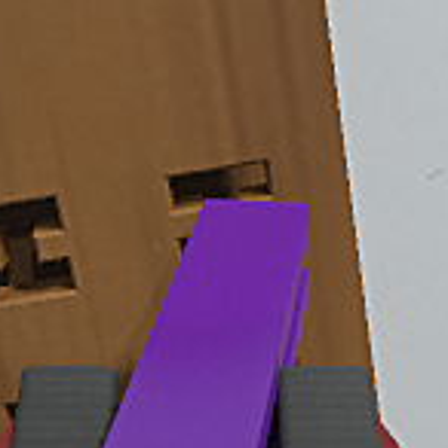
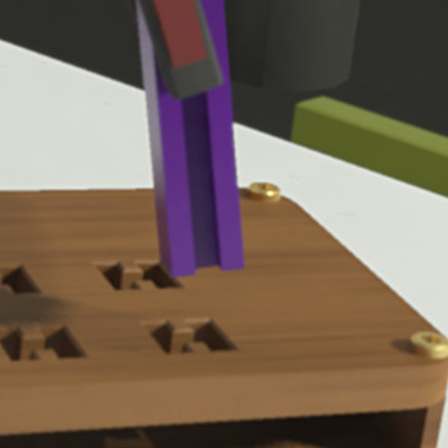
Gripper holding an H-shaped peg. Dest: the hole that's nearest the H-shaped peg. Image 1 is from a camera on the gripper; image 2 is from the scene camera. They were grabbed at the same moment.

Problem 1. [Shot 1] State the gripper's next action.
Swing the H-shaped peg's rear end 9 degrees right and 10 degrees up in the image, pivoting on its leading end. Twist it 10 degrees counterclockwise, as seen from its rear end. Shift the H-shaped peg 3.3 mm left. Then guide it straight in.
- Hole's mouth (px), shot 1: (224,218)
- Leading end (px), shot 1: (257,248)
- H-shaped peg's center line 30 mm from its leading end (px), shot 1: (216,387)
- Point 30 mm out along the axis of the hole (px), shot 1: (230,289)
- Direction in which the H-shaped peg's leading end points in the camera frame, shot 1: [0.16, -0.49, 0.86]
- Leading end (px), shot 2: (201,264)
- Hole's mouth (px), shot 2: (188,335)
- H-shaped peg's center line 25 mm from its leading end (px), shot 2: (188,105)
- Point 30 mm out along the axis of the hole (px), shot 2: (211,157)
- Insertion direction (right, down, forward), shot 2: [-0.11, 0.92, 0.38]
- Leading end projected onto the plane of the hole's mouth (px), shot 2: (191,344)
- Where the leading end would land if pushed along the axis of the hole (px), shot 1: (252,220)

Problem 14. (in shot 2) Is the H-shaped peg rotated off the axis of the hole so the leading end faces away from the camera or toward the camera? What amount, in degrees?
Toward, 7 degrees
